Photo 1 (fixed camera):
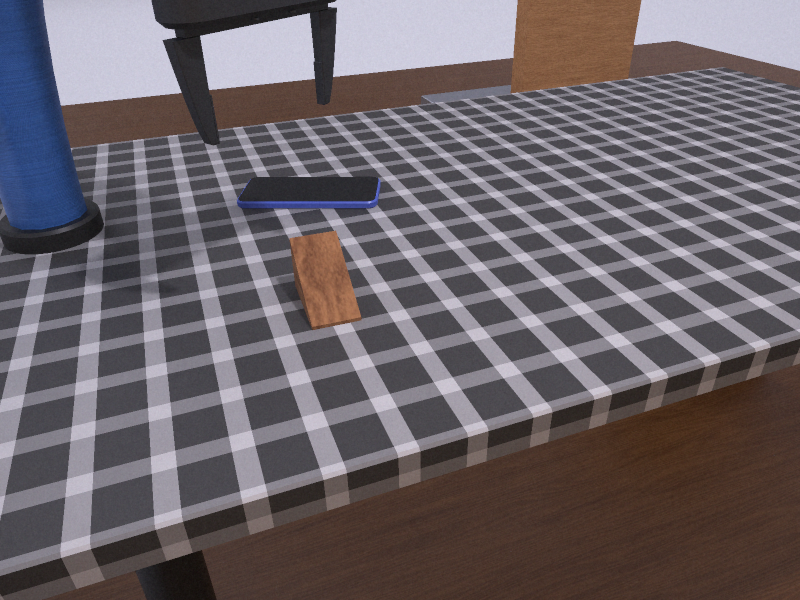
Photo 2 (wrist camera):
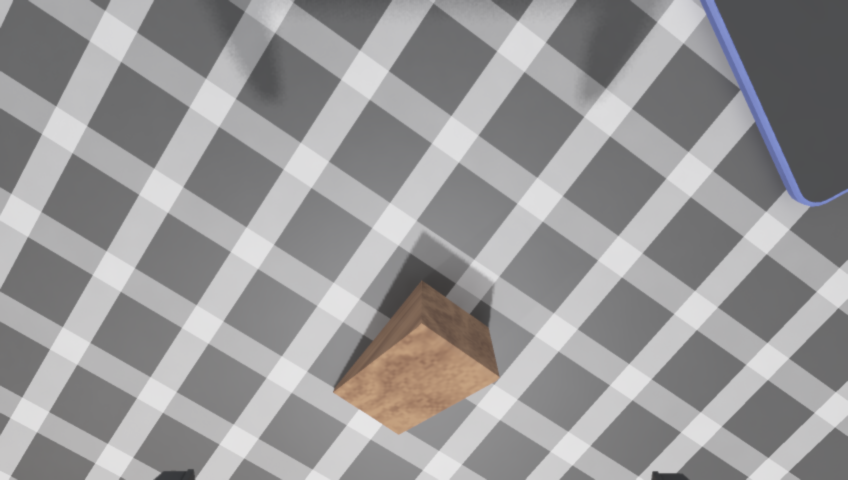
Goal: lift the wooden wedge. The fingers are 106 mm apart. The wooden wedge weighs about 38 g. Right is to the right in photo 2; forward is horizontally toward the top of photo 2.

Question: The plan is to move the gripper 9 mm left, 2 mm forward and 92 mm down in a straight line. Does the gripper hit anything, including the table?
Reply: No
